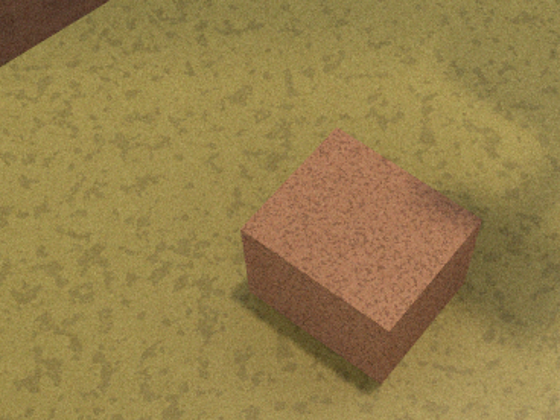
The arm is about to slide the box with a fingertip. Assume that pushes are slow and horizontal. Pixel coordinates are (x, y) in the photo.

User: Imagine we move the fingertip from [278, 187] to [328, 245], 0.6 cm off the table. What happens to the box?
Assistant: It slides along with almost no turn.
